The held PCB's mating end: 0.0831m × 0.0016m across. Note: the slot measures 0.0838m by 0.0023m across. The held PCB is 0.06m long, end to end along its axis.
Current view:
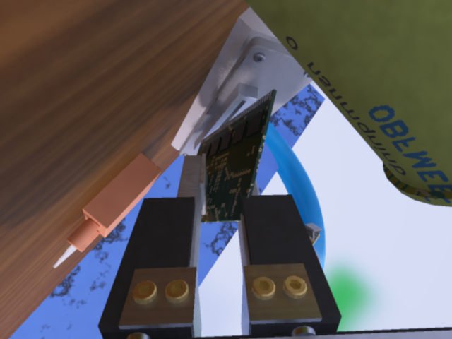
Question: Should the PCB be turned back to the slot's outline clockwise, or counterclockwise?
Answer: counterclockwise
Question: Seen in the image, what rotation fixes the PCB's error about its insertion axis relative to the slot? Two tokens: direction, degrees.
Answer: anticlockwise 7
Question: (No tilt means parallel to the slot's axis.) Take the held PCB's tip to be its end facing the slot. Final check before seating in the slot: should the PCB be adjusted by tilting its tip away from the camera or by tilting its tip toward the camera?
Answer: It should be adjusted by tilting its tip 3° toward the camera.
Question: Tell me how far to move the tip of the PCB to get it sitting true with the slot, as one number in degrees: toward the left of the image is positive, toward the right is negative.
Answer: 10°
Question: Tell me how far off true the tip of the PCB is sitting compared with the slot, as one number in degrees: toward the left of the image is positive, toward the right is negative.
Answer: -10°
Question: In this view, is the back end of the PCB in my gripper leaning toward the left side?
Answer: Yes
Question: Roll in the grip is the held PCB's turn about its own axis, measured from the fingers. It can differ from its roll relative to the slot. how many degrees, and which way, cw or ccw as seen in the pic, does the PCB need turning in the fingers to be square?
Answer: 27° ccw
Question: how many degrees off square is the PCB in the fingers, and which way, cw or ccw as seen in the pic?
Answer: 27° cw
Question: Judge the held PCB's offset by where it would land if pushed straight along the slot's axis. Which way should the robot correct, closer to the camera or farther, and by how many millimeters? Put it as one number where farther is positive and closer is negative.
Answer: +23.9 mm
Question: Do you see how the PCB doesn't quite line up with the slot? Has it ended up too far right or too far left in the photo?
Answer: It's ended up too far right.
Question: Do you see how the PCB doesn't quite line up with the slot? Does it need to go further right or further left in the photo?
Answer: It needs to go further left.
